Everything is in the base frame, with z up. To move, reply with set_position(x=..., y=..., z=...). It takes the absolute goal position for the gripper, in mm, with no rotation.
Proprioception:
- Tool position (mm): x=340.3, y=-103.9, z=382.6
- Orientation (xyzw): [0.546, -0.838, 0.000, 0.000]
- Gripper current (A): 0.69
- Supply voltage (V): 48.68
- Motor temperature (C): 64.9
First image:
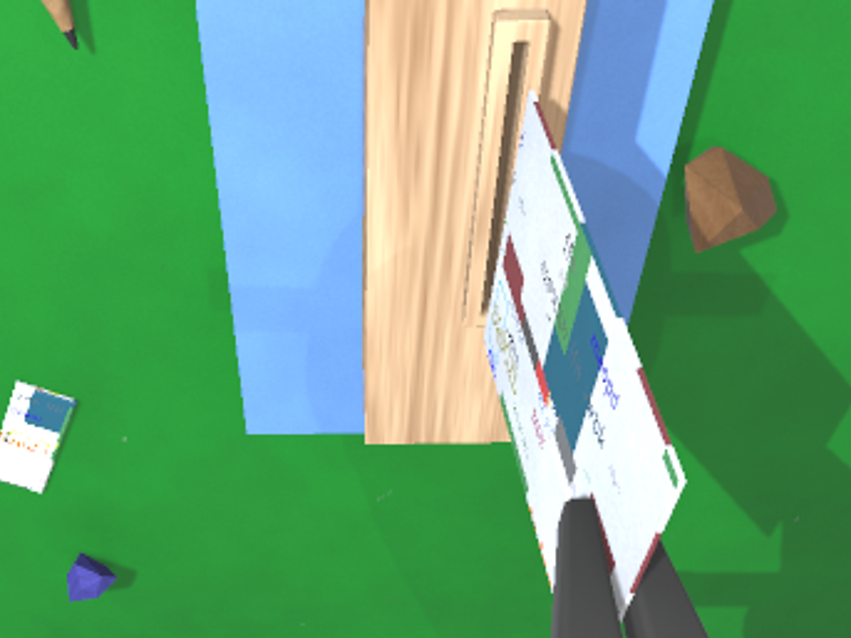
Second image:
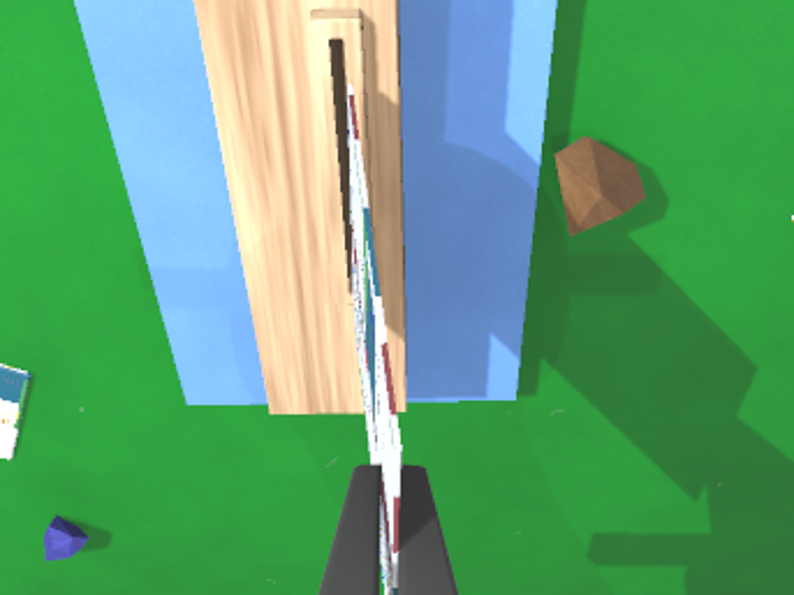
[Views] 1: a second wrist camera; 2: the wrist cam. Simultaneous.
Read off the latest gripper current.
0.69 A
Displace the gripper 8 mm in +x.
set_position(x=348.3, y=-103.9, z=382.6)
